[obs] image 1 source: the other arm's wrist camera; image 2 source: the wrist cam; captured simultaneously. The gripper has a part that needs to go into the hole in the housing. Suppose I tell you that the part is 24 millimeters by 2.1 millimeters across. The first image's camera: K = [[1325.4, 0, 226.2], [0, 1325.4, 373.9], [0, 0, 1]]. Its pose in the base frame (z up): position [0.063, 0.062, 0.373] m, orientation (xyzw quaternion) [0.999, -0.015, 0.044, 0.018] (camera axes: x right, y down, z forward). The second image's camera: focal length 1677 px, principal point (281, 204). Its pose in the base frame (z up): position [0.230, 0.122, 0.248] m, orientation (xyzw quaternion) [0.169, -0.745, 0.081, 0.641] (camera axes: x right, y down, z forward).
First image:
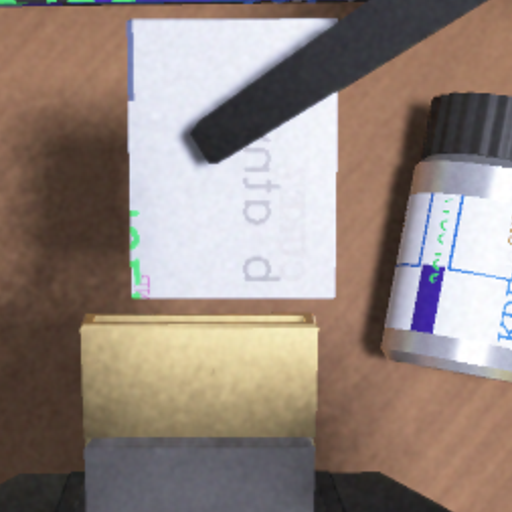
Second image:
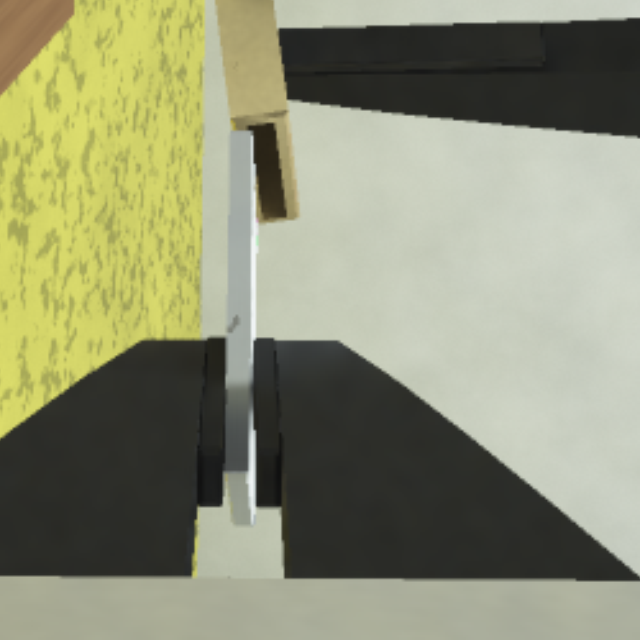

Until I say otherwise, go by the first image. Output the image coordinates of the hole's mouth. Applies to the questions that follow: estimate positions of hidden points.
(199, 318)
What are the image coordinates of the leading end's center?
(233, 297)
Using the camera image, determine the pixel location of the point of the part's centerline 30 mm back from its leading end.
(232, 37)
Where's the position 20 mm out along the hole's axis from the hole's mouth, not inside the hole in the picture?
(198, 147)
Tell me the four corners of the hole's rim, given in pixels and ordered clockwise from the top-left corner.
(95, 315), (303, 315), (304, 321), (93, 322)
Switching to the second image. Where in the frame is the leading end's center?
(244, 179)
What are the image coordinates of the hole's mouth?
(268, 174)
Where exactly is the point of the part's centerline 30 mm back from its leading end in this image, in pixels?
(240, 480)
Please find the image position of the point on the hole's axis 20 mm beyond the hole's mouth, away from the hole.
(293, 362)
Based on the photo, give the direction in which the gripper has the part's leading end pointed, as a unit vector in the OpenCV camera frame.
[0.00, -0.93, 0.37]
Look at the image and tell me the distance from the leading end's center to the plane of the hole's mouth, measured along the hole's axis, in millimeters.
1.9 mm
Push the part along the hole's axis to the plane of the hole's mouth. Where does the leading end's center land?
(242, 162)
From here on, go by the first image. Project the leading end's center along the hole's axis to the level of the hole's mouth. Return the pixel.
(233, 313)
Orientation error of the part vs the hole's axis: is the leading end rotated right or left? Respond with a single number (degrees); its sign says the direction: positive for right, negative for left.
0
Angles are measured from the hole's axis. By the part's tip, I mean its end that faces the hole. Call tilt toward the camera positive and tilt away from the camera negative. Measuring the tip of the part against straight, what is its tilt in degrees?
+7°
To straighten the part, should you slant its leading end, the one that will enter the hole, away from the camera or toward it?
away
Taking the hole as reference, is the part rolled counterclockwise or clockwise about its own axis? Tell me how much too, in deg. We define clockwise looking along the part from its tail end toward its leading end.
clockwise, 3°
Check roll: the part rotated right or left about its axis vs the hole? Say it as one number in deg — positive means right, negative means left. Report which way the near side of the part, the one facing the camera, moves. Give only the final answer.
-3
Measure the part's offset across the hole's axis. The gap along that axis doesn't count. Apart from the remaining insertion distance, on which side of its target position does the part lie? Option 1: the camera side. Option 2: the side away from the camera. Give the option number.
2
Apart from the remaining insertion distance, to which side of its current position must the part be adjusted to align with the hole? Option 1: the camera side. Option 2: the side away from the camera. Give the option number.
1
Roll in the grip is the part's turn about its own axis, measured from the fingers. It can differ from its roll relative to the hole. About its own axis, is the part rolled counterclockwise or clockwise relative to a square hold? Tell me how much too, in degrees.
counterclockwise, 2°
